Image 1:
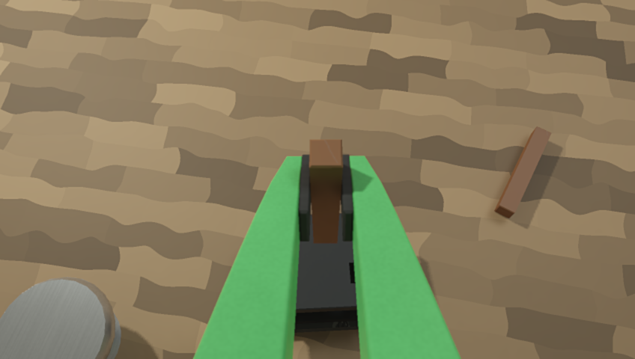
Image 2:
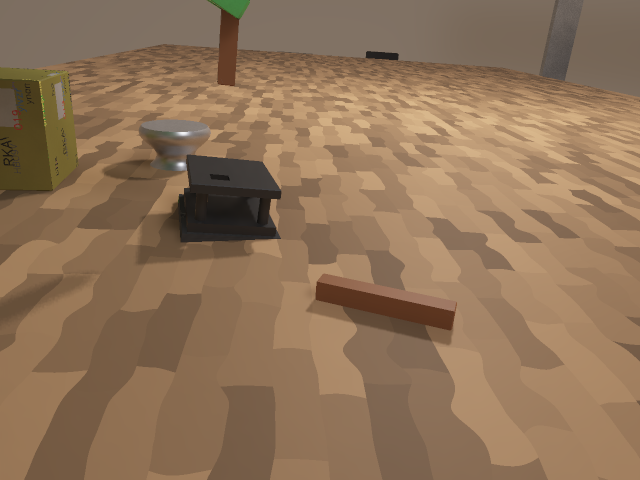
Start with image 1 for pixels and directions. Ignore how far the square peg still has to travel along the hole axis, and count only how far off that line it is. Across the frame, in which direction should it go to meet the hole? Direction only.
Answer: right

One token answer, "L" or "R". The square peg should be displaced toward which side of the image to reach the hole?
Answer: R

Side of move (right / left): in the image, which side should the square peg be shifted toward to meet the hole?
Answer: Right

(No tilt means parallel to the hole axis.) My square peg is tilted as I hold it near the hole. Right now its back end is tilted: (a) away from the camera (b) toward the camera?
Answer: b

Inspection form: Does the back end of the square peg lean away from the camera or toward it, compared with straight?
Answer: The back end leans 2° toward the camera.

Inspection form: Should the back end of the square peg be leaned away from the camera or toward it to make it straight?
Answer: The back end should be leaned 2° away from the camera.

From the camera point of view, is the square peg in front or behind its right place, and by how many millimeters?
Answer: In front, 2 mm

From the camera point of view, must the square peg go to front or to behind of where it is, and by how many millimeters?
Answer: To behind, 2 mm
